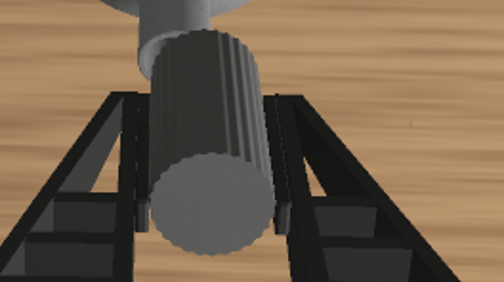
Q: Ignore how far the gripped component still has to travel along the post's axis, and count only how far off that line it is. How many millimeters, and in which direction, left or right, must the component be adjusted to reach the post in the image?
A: 4 mm, left
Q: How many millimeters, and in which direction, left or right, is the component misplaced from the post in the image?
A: 4 mm, right
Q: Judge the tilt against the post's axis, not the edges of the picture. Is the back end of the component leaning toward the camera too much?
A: Yes
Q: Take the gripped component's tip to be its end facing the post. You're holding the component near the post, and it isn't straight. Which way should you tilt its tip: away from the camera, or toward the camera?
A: toward
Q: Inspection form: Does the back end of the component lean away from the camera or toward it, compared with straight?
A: The back end leans 9° toward the camera.
